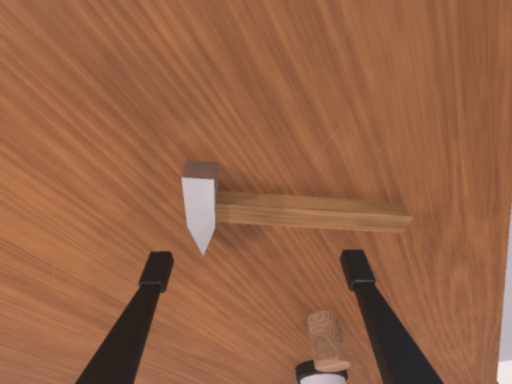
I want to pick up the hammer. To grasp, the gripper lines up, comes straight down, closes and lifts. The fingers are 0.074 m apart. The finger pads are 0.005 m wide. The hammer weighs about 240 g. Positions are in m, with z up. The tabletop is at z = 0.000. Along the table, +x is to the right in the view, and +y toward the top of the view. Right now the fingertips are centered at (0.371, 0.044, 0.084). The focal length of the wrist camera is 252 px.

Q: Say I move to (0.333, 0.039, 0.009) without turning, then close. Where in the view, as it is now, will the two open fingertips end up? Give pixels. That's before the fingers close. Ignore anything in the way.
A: (147, 170) and (254, 169)

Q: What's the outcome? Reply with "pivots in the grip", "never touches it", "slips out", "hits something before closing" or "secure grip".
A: secure grip

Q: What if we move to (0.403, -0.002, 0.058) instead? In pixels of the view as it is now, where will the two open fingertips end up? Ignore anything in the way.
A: (248, 267) and (364, 266)

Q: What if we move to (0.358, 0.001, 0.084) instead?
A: (165, 304) and (300, 303)

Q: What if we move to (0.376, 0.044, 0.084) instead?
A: (184, 256) and (351, 254)

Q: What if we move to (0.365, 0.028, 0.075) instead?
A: (173, 261) and (317, 259)
